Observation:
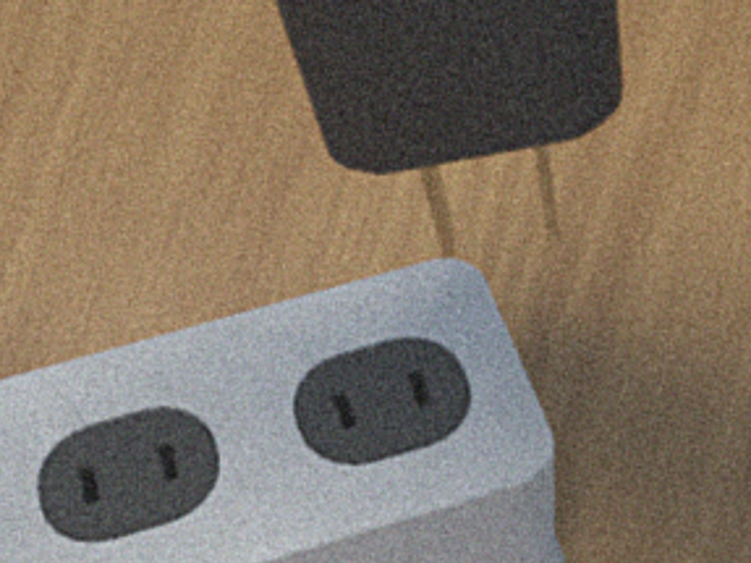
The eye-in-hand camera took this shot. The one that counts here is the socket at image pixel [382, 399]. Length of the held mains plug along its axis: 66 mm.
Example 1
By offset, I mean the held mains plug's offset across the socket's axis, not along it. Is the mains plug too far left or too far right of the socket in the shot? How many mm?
Right, 19.4 mm
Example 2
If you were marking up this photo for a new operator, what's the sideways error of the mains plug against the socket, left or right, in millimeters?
Right, 19.4 mm
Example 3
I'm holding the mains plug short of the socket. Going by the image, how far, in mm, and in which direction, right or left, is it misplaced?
19.4 mm, right
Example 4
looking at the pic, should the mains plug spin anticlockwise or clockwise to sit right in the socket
anticlockwise
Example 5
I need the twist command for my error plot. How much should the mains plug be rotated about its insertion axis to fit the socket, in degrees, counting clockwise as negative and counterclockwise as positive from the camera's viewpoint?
14°
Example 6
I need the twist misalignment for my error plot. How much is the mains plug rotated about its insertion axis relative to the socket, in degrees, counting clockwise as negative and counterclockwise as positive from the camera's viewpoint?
-14°
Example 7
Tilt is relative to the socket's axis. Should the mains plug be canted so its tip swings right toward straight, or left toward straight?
Left
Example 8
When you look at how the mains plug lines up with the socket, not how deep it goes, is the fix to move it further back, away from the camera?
Yes
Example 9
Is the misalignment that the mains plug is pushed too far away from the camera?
No
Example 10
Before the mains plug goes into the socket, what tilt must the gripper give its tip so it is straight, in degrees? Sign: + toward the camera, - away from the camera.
-3°
